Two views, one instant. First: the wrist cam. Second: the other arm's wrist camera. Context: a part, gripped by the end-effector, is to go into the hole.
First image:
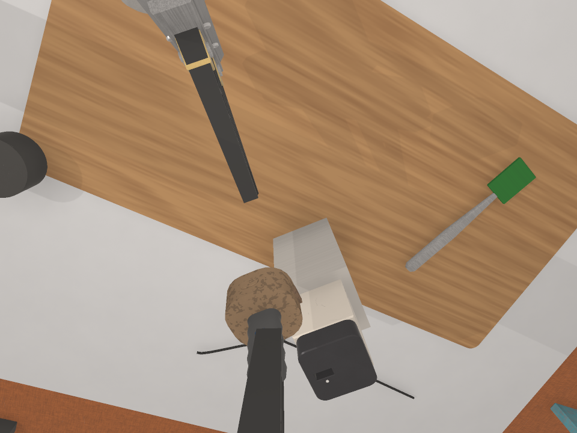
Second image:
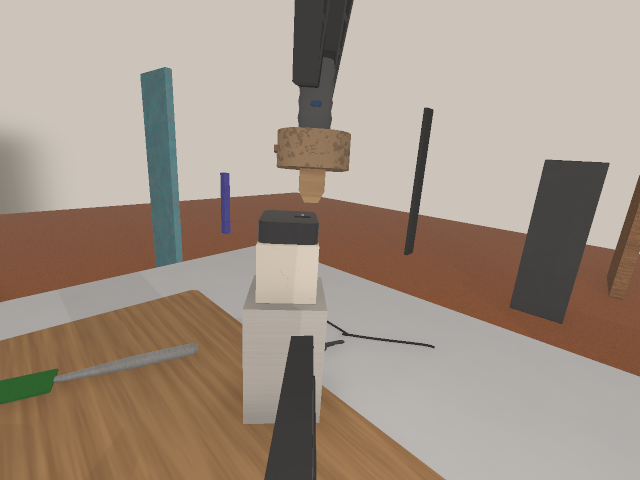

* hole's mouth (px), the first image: (324, 374)
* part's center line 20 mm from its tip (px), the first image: (263, 305)
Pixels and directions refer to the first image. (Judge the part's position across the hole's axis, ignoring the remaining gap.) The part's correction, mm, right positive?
28 mm
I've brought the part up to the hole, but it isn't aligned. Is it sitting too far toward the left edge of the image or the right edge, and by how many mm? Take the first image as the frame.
The left edge, 28 mm
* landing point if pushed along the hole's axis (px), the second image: (307, 261)
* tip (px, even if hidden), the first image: (262, 277)
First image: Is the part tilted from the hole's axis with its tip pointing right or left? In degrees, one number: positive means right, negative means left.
-2
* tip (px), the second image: (310, 202)
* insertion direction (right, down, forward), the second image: [-0.06, 0.96, 0.26]
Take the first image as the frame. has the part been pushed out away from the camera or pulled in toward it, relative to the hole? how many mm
pulled in toward the camera, 96 mm
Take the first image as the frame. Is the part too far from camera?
No
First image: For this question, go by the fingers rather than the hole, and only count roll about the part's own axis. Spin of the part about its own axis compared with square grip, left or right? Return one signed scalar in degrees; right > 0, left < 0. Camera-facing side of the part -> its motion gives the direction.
-21
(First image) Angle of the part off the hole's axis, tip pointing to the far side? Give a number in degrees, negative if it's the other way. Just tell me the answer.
-6
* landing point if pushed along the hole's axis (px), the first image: (262, 251)
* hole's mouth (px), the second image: (302, 216)
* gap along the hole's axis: 27 mm
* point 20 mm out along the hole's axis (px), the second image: (303, 190)
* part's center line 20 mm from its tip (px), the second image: (313, 155)
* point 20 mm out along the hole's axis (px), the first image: (329, 400)
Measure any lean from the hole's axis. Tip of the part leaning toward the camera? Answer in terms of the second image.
Yes
